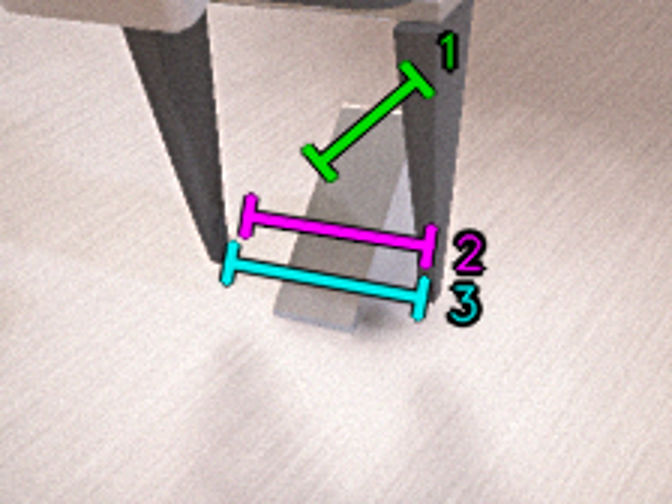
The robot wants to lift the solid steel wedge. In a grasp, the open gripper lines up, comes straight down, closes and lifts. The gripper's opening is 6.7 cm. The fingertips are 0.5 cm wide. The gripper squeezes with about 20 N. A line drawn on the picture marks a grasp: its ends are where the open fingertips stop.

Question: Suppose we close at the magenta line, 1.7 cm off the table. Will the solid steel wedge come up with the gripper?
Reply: Yes
